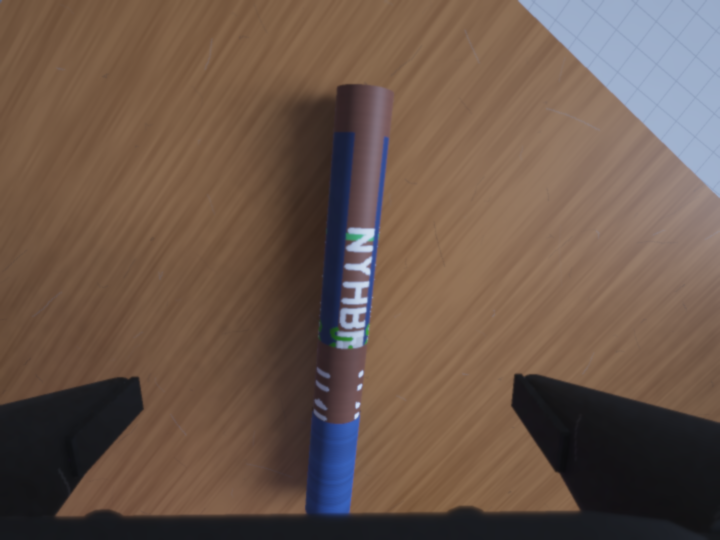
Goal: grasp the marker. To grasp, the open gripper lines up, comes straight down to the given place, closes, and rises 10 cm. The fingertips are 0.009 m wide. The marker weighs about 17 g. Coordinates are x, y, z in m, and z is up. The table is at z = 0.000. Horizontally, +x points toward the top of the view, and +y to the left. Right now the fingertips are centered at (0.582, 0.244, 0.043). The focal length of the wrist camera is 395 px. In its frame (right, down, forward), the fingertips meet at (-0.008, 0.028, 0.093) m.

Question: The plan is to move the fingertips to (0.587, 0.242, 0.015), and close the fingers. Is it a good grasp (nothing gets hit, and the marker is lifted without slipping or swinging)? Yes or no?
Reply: No

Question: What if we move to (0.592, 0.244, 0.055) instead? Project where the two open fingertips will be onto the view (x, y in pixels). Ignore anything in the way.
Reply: (105, 381) and (538, 378)

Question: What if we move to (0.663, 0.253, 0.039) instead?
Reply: (47, 10) and (494, 11)

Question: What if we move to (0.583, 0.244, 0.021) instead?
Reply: (181, 347) and (483, 345)

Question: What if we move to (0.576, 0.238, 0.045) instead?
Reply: (164, 422) and (537, 418)
